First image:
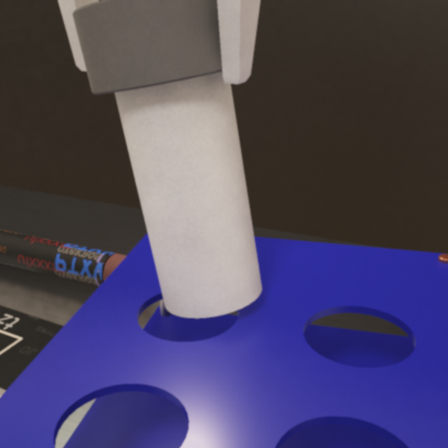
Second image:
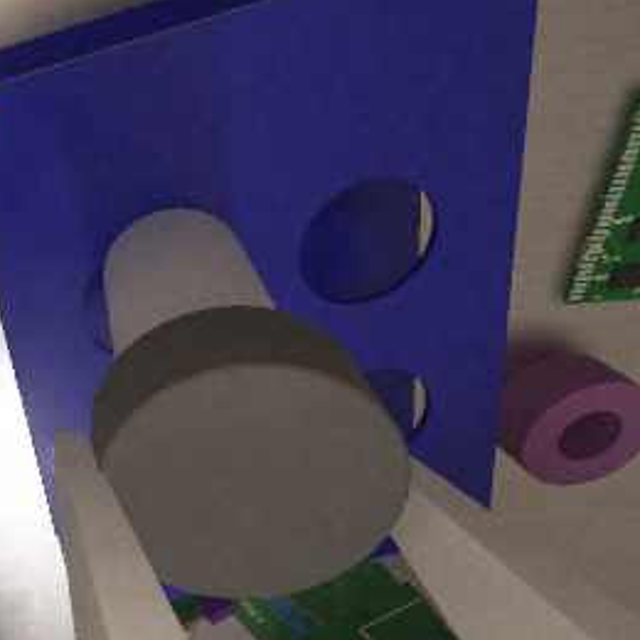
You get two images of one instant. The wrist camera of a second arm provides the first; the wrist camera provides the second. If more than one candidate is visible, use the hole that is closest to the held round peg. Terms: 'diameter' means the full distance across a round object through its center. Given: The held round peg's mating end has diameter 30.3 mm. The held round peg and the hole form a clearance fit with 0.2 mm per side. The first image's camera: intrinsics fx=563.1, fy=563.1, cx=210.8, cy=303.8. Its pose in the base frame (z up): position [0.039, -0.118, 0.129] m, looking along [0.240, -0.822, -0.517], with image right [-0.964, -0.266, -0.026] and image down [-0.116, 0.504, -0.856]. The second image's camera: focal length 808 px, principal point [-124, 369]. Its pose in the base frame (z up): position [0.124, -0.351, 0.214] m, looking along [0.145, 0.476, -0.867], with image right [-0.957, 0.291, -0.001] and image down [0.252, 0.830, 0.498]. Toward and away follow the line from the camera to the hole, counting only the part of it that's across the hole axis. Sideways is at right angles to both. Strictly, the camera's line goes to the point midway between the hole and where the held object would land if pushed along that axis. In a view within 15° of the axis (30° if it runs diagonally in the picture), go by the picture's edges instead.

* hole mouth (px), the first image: [187, 312]
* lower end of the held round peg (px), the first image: [213, 294]
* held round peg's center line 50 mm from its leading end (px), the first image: [180, 129]
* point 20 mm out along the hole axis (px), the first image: [184, 253]
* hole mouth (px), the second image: [146, 301]
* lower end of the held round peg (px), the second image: [171, 272]
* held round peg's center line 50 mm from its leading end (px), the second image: [208, 380]
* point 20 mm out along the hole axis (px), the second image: [173, 341]
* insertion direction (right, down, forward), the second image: [0.00, -0.50, 0.87]
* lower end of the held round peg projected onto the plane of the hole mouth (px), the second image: [167, 267]
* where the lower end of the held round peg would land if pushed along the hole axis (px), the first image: [213, 302]
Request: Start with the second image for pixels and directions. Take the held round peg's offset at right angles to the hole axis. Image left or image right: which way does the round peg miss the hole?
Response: Image right
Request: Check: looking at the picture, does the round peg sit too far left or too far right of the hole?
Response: Too far right
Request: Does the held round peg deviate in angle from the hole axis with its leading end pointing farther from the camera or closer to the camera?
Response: farther
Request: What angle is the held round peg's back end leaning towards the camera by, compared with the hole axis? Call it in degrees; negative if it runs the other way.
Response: +7
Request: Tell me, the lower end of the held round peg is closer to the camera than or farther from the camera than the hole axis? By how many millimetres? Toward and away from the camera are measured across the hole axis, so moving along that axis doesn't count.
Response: closer, 4.4 mm
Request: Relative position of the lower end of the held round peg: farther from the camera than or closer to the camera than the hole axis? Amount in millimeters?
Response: closer, 4.4 mm
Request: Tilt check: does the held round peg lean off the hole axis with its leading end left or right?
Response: right
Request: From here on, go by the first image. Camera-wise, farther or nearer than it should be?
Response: Farther
